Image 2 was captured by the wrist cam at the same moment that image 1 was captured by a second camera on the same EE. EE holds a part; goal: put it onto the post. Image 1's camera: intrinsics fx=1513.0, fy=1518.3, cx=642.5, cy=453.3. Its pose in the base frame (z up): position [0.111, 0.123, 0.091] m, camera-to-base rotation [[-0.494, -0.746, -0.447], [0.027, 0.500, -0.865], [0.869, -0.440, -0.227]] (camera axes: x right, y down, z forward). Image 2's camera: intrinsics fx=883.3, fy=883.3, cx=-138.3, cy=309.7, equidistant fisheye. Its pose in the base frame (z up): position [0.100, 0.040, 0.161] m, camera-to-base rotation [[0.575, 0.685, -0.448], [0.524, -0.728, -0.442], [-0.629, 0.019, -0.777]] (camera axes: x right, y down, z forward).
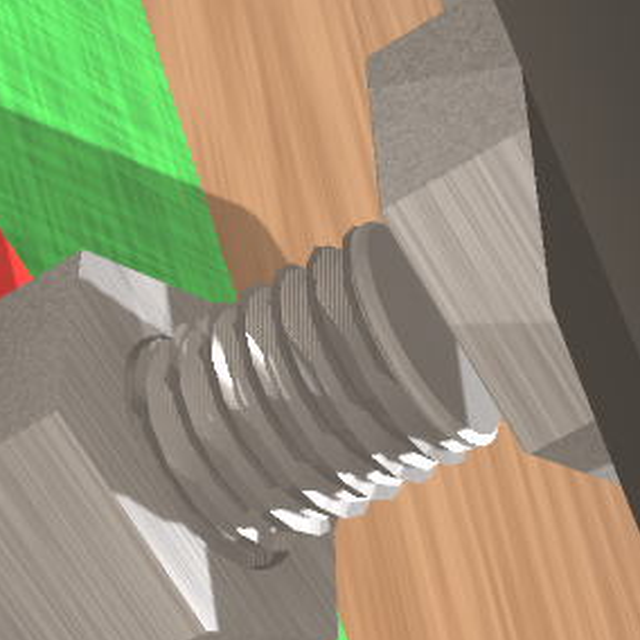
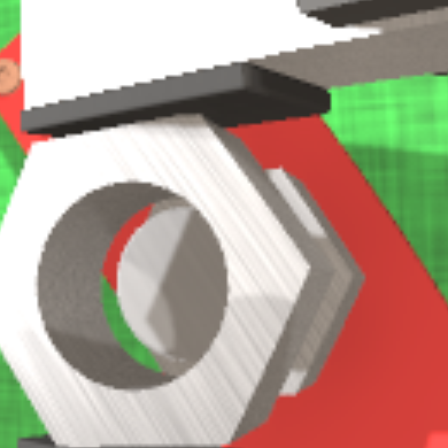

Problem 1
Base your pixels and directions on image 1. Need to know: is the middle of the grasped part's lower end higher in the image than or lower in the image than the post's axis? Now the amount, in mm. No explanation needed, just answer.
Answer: 1 mm higher

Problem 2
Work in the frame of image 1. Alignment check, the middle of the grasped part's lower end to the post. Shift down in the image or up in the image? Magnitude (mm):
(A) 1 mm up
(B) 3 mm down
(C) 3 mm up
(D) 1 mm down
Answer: D

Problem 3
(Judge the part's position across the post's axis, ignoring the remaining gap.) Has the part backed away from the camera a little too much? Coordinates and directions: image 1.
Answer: No
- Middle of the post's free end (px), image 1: (436, 329)
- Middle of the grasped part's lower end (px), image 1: (494, 281)
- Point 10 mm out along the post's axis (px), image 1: (547, 268)
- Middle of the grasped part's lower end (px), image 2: (181, 286)
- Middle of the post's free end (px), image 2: (185, 283)
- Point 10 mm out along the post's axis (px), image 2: (159, 283)
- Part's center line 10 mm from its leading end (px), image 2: (152, 286)
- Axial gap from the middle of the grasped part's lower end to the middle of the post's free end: 6 mm
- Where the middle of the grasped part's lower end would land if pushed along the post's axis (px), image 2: (196, 287)
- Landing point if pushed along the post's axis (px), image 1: (426, 319)

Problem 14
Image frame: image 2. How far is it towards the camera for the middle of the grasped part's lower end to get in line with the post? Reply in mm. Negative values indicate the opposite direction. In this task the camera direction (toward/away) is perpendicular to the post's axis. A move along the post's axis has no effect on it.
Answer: -1

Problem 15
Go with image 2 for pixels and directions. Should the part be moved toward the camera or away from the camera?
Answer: away from the camera
